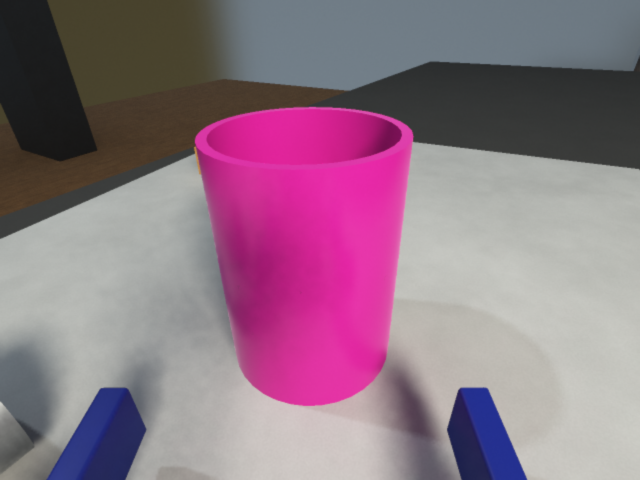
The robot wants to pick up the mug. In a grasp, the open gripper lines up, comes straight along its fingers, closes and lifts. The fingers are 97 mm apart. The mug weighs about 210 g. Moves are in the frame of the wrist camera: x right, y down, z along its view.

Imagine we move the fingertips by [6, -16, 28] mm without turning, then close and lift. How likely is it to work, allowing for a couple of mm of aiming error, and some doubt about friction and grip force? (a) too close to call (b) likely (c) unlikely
c

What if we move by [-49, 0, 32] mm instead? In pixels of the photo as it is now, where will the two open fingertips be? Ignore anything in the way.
[55, 372] and [299, 372]
